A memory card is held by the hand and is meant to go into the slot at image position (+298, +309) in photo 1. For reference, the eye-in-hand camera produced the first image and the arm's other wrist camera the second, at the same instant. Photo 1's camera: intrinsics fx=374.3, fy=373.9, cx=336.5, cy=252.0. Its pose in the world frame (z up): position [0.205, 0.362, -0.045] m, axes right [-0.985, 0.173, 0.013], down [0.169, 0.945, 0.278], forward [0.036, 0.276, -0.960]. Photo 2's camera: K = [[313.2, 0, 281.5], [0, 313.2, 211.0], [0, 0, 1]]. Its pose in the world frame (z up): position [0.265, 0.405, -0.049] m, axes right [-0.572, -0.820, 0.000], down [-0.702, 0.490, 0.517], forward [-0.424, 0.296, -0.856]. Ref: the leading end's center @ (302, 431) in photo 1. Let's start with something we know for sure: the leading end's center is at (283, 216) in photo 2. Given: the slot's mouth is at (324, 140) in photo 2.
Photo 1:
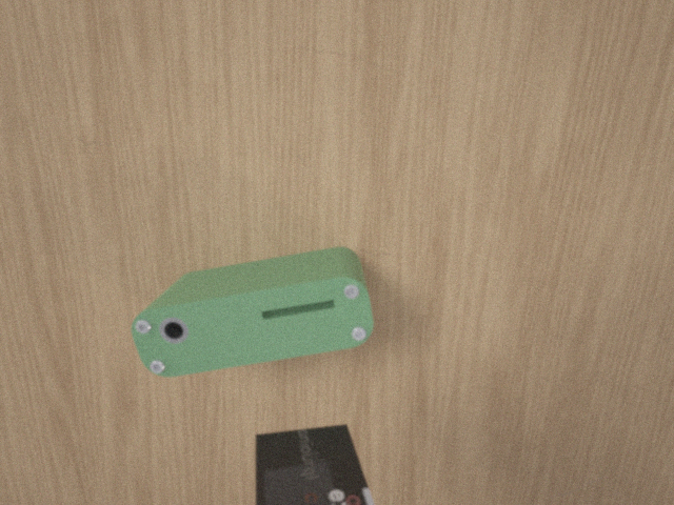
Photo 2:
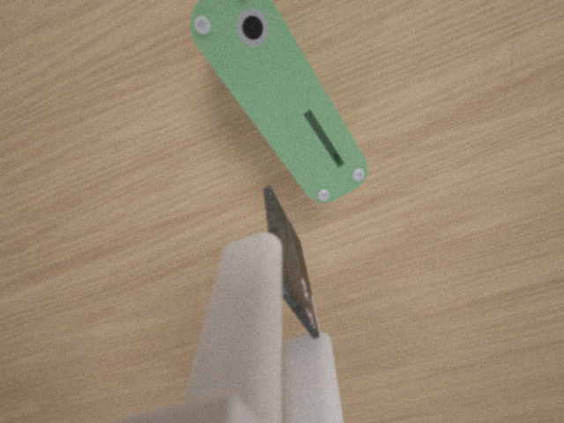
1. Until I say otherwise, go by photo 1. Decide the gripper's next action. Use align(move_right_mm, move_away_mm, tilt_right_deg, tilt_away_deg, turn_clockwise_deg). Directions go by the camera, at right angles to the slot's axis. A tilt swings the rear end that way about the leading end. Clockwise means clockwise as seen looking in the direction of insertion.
align(-6.4, -17.9, -11, 4, -12)
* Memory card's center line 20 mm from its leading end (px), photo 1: (313, 497)
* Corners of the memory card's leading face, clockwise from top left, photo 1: (255, 433), (346, 423), (346, 430), (255, 440)
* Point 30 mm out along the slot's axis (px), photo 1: (288, 358)
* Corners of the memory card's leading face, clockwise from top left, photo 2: (262, 187), (270, 184), (300, 240), (294, 242)
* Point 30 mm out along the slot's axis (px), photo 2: (337, 173)
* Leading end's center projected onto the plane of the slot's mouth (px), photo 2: (282, 168)
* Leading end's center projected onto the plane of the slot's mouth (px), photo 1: (309, 358)
